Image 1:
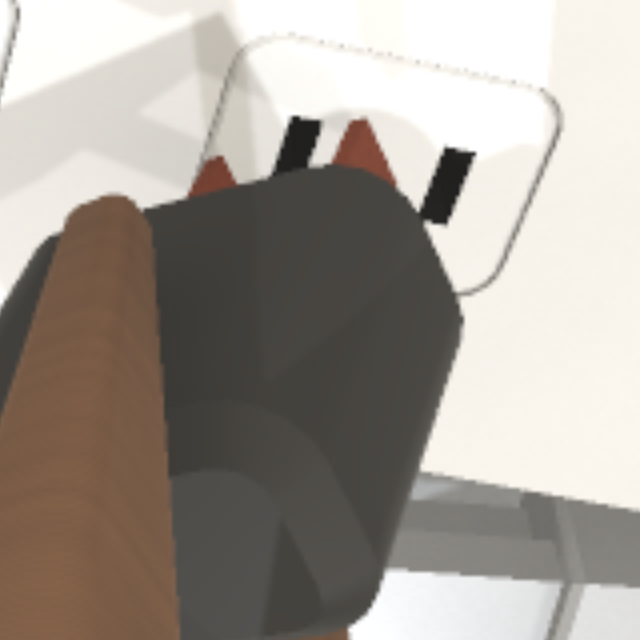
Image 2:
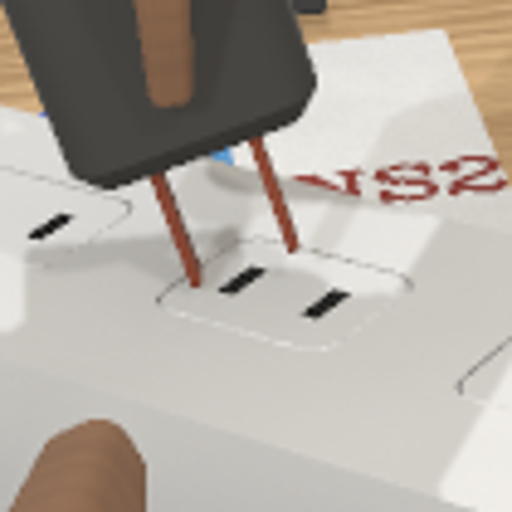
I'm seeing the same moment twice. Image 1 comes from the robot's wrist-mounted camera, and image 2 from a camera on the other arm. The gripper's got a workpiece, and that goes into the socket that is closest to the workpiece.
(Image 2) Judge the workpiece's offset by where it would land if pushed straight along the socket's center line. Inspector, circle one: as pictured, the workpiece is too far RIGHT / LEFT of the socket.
Left
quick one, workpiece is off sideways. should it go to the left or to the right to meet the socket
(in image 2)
to the right
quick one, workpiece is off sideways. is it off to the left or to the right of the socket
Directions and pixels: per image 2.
to the left
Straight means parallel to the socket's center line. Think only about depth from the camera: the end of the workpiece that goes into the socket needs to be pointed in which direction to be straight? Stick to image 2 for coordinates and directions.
Away from the camera
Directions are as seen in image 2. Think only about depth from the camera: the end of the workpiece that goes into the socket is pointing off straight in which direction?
Toward the camera
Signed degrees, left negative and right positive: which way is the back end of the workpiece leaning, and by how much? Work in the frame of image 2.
-15°
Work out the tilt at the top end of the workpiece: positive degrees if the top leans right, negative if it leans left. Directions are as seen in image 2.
-15°
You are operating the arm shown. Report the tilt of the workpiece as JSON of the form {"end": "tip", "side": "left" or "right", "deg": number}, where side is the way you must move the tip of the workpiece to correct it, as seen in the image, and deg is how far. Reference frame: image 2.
{"end": "tip", "side": "left", "deg": 15}
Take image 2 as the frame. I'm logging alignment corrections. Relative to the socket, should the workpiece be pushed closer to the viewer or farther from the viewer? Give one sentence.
It should be pushed closer to the viewer.
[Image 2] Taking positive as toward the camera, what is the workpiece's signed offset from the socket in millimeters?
-4.1 mm
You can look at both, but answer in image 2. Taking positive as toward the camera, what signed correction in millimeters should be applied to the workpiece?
+4.1 mm
